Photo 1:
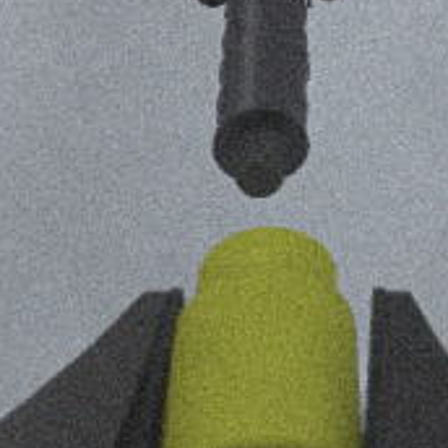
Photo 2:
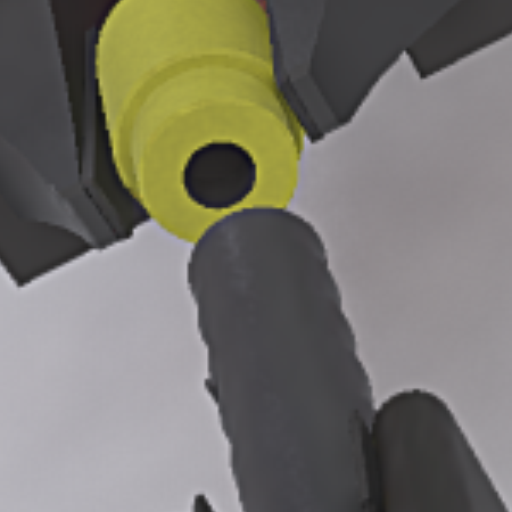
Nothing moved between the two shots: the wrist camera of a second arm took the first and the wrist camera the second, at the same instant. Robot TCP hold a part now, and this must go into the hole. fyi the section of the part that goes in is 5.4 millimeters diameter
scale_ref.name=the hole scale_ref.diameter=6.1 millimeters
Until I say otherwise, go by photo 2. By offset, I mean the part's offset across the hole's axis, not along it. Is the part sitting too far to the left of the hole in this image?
No

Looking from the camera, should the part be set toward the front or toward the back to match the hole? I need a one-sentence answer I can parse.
It should be set toward the back.
